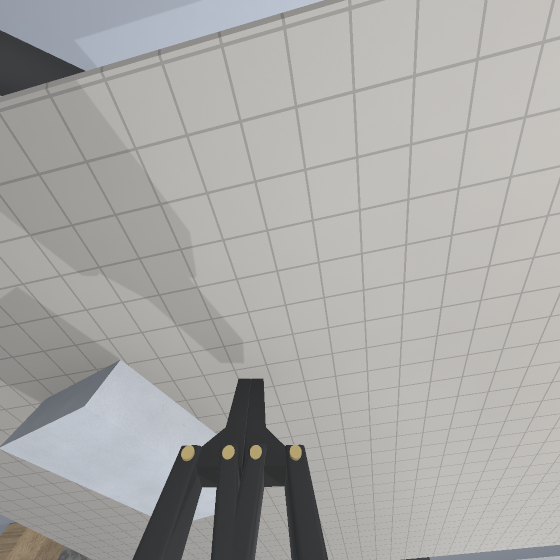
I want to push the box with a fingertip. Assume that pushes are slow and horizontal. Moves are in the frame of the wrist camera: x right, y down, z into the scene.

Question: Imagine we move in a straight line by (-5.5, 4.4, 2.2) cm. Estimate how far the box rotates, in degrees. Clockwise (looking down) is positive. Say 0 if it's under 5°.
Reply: 0

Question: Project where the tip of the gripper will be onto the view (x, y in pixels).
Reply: (169, 442)
